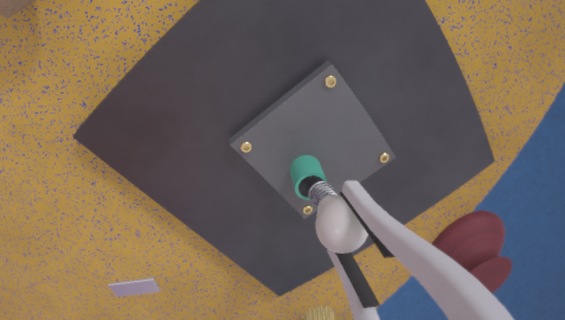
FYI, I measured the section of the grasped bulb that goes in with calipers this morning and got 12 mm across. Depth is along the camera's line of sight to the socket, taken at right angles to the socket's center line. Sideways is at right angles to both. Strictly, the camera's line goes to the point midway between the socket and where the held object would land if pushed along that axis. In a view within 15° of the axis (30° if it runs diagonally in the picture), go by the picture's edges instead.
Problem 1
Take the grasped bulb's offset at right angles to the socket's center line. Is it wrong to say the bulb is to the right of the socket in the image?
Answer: No
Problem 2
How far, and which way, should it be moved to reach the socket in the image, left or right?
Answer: 3 mm left
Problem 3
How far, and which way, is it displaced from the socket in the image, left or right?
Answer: 3 mm right
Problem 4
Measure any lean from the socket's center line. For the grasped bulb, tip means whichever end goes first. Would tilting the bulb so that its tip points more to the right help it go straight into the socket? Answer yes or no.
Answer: yes
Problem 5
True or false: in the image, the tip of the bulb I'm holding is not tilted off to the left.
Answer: False
